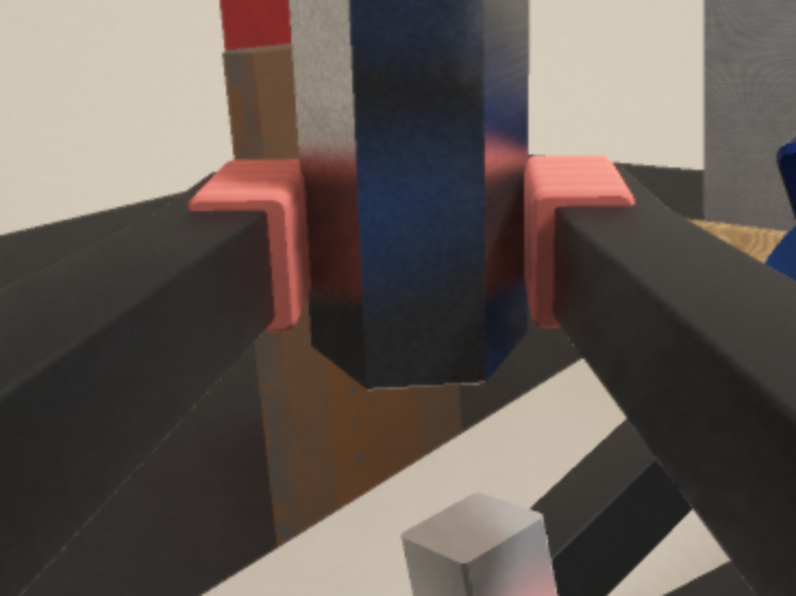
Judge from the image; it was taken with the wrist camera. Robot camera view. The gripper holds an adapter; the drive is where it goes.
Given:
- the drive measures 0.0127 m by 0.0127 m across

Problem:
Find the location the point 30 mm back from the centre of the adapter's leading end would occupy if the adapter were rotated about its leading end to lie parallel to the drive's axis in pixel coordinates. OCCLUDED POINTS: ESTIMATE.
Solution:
[372, 96]
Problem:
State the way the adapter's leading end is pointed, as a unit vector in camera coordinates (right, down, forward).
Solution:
[0.01, 0.96, 0.28]
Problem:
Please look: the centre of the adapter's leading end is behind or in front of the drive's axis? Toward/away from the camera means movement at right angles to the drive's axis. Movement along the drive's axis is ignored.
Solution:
behind
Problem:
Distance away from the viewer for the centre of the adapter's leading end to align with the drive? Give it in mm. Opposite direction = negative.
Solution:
-4
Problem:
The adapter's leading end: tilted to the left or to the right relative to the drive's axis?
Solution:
left
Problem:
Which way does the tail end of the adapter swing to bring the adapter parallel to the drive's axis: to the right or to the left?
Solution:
left
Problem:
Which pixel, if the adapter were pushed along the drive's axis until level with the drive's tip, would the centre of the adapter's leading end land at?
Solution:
[453, 513]
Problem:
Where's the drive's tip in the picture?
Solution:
[471, 525]
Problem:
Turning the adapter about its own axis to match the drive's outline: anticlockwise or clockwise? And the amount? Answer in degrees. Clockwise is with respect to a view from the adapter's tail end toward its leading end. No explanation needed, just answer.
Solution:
clockwise, 25°
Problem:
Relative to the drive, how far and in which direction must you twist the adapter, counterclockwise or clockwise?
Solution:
Twist it 25° clockwise.
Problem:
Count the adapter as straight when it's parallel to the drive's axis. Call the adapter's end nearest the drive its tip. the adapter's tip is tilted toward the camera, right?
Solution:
no
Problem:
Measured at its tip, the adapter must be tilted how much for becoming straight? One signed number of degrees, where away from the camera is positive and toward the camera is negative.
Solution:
-12°
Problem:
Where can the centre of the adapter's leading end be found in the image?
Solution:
[420, 342]
